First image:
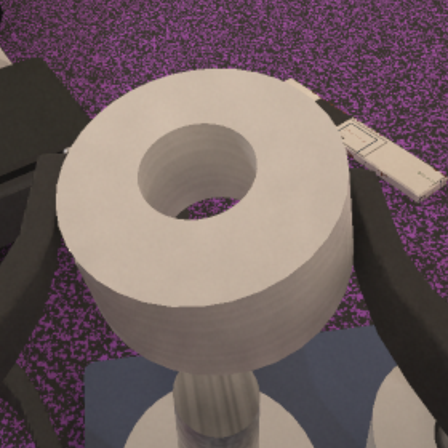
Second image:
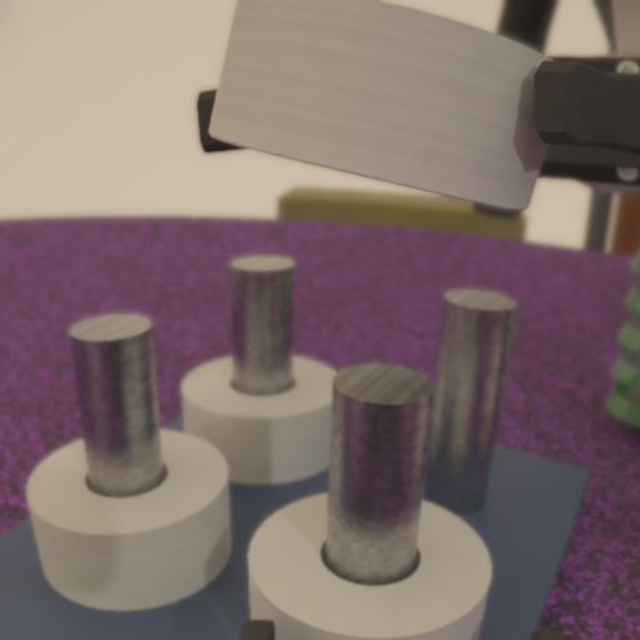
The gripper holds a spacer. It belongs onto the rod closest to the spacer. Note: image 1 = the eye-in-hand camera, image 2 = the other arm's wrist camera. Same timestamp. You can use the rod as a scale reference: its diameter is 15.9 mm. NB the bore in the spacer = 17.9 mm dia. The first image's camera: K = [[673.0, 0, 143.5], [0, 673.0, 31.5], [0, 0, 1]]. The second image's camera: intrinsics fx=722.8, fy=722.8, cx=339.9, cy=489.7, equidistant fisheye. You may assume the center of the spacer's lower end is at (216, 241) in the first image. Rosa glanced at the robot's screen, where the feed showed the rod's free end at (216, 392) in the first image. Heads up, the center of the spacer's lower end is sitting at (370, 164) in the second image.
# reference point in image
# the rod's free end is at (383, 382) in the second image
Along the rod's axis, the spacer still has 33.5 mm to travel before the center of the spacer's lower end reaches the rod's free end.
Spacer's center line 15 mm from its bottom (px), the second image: (397, 58)
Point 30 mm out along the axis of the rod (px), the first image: (212, 286)
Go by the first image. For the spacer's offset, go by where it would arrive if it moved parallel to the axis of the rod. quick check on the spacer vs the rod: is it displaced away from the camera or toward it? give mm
away from the camera, 6 mm
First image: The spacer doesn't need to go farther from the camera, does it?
No, it doesn't.
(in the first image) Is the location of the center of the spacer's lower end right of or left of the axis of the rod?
Right
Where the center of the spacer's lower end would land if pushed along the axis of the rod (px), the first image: (220, 362)
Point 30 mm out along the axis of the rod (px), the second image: (397, 187)
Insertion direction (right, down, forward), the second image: [-0.04, 0.85, 0.52]
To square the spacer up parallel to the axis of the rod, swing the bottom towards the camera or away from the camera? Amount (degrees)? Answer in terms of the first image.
Towards, 7°
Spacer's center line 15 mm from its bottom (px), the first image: (200, 184)
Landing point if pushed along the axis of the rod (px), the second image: (357, 393)
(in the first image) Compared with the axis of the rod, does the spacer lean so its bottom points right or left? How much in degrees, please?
Right, 8°
